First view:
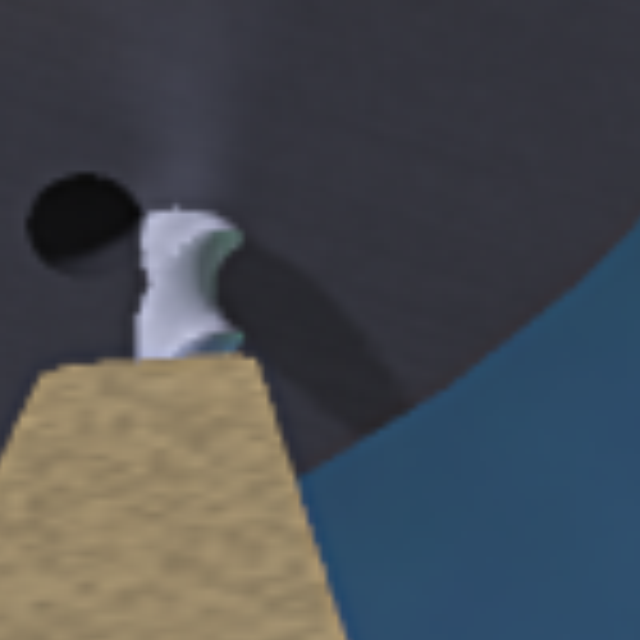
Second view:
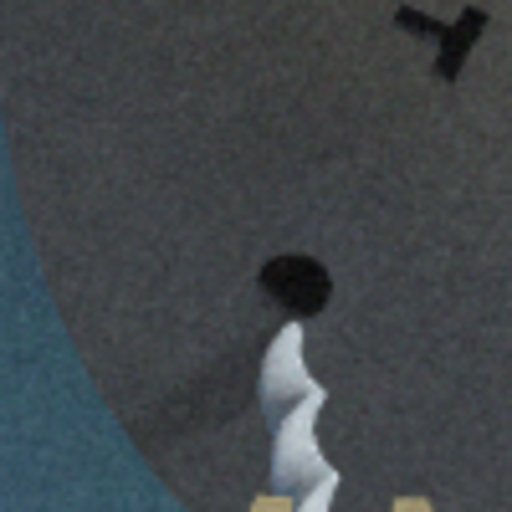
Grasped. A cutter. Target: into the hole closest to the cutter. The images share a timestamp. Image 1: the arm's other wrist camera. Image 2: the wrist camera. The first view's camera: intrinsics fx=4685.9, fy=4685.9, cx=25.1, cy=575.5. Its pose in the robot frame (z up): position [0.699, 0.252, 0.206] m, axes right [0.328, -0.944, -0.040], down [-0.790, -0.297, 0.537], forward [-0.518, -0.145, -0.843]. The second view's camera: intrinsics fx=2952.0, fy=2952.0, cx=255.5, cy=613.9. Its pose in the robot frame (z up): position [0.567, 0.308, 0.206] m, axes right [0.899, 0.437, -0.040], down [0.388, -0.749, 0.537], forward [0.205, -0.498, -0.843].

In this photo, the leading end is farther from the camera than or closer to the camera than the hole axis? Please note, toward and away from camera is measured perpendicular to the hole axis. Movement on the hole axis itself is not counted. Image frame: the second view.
farther

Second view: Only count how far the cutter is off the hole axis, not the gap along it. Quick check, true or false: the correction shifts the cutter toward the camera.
True

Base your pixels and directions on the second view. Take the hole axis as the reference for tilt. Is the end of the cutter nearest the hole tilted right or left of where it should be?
left

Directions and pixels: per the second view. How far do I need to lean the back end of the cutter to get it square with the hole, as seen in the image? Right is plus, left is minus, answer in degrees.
-6°

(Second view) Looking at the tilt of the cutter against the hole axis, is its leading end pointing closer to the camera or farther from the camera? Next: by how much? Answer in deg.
0 deg
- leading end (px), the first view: [192, 231]
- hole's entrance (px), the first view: [85, 226]
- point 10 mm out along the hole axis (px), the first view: [79, 335]
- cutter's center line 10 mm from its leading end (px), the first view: [189, 319]
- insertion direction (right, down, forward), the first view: [0.04, -0.54, 0.84]
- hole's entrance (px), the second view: [293, 286]
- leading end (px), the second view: [284, 349]
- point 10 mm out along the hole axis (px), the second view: [289, 352]
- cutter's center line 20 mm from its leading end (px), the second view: [307, 491]
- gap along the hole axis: 0.3 mm
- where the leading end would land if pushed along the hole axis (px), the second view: [285, 347]
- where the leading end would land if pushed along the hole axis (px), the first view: [192, 229]

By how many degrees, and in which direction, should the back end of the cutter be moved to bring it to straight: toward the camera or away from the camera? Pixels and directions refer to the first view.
6°, away from the camera

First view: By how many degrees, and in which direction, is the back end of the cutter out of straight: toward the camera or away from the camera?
6°, toward the camera
